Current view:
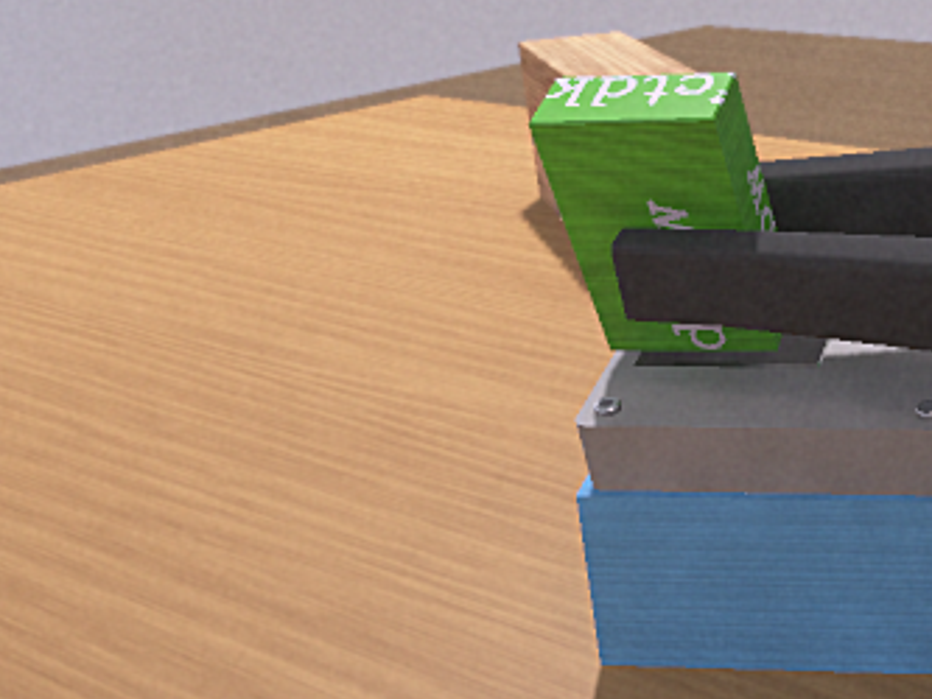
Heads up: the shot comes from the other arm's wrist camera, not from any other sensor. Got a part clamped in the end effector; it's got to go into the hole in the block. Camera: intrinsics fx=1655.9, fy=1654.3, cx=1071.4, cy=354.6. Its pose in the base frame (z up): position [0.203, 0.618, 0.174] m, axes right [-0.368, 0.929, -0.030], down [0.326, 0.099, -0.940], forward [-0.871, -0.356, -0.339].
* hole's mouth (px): [738, 341]
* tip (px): [704, 326]
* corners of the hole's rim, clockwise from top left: [665, 319], [832, 320], [814, 364], [640, 363]
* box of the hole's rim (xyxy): [640, 319, 832, 364]
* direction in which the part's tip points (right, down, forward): [0.09, 0.75, 0.65]
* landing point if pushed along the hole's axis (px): [707, 342]
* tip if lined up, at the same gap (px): [735, 325]

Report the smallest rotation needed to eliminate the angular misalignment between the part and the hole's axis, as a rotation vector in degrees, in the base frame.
[1, -9, 0]

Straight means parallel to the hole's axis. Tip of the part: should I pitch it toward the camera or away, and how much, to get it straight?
Toward, 7.3°

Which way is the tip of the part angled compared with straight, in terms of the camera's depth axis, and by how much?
Away from the camera, 7.3°

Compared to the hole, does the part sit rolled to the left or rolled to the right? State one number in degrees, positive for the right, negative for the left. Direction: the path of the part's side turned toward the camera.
-0.9

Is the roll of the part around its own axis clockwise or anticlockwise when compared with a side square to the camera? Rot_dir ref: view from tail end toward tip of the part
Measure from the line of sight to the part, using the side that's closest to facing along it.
clockwise

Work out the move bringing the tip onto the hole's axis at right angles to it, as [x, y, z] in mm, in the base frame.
[-2.3, 5.9, 0.1]

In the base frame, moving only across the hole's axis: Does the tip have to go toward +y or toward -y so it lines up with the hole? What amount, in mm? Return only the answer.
5.9 mm +y

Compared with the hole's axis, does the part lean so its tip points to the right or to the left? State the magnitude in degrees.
4.5 degrees right

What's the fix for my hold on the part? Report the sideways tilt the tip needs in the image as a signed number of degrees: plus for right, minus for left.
-4.5°
